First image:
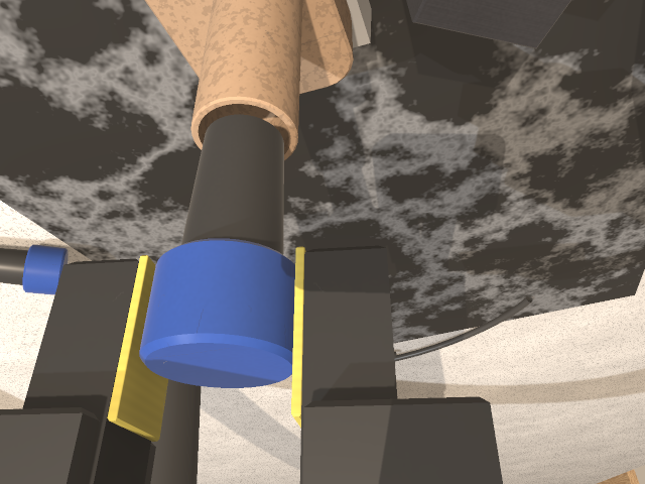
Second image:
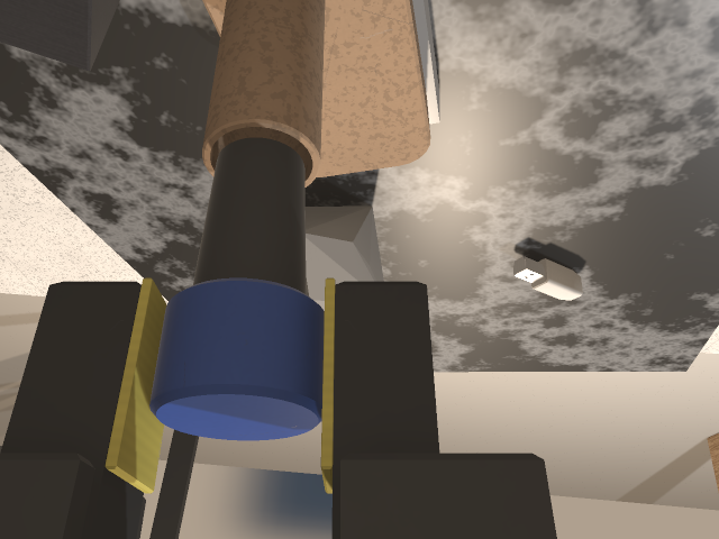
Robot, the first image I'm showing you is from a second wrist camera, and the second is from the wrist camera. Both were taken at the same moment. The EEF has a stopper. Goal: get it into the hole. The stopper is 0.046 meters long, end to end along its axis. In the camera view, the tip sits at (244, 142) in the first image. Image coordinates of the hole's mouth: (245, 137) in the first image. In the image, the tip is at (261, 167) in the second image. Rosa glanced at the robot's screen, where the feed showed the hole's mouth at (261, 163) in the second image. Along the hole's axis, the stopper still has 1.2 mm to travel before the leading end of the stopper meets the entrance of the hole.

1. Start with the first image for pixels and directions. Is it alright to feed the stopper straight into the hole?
Yes. It's lined up and straight, so slide it straight in.
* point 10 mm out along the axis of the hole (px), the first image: (240, 177)
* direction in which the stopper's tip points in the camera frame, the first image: [0.01, -0.86, 0.51]
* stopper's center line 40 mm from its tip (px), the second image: (242, 380)
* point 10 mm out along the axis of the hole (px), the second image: (257, 207)
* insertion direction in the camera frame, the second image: [0.00, -0.86, 0.51]
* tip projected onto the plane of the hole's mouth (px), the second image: (261, 162)
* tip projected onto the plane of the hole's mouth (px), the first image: (245, 138)
